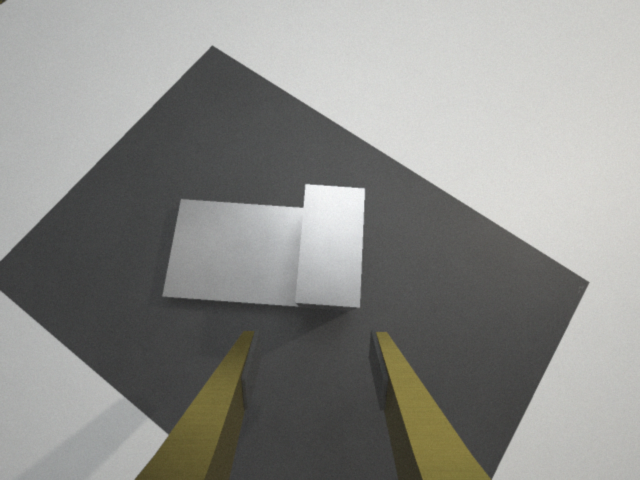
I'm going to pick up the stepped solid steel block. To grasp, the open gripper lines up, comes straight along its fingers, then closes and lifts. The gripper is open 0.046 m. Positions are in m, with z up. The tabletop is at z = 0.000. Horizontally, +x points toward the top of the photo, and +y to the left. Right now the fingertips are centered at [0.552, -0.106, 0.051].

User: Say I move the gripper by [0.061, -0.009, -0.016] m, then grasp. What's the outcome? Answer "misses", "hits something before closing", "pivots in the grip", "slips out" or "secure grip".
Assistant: secure grip

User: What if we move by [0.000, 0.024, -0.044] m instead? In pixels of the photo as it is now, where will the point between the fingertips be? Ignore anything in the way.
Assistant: [272, 338]

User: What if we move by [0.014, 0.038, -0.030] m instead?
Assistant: [242, 312]

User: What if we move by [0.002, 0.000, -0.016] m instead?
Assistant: [316, 337]
